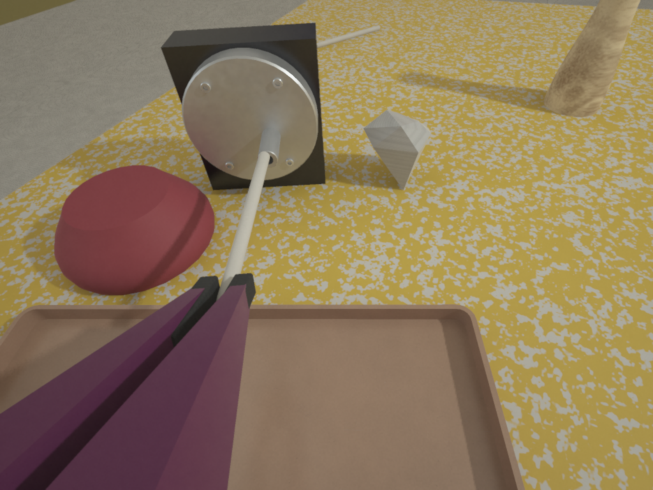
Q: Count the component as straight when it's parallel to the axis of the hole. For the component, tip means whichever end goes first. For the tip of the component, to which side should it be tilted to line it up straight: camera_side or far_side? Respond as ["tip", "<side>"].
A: ["tip", "camera_side"]
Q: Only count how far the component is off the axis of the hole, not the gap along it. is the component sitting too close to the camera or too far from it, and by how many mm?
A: too close to the camera, 2 mm
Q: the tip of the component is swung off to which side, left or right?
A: right
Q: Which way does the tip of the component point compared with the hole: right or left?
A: Right
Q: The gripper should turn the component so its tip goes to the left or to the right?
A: So the tip goes to the left.
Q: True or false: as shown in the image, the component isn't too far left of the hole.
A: False
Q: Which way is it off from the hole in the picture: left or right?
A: Left
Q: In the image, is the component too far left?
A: Yes
